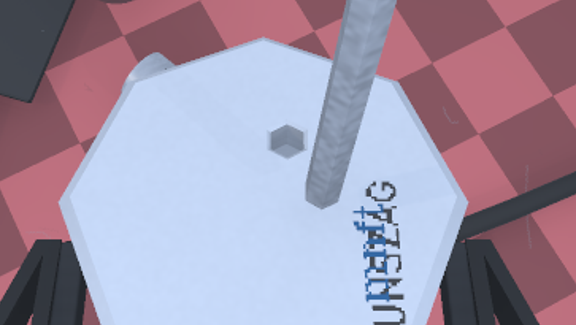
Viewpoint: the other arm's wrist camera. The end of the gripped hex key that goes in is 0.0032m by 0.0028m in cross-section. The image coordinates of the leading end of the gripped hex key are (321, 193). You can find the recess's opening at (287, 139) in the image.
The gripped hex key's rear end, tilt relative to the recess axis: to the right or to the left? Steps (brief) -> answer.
Leading end at (321, 193)
20 mm back along its center line: (355, 60)
If it were straight, that would be at (335, 59)
The difference has a component of 20.5 px to the right
At about 14.44 px/mm, that's 20.5 / 14.44 = 1.4 mm
Its rear end leans asin(1.4 / 20) = 4° that way, so its leading end points to the left
Answer: right
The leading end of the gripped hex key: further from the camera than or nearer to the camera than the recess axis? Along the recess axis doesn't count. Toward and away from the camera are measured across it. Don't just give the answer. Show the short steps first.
Leading end at (321, 193), recess at (287, 139)
Gap along the axis ≈ 2.8 mm
Pushed straight in, it lands at (319, 208)
Its miss has a component of 67.0 px nearer to the camera
Scale that way ≈ 9.72 px/mm
Offset = 67.0 / 9.72 = 6.9 mm
Answer: nearer
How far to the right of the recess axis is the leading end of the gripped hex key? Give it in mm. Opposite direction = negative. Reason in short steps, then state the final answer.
Leading end at (321, 193), recess at (287, 139)
Gap along the axis ≈ 2.8 mm
Pushed straight in, it lands at (319, 208)
Its miss has a component of 37.1 px to the right
Scale that way ≈ 11.11 px/mm
Offset = 37.1 / 11.11 = 3.3 mm
Answer: 3.3
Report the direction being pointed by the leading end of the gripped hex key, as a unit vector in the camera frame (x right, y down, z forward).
[-0.07, 0.52, 0.85]
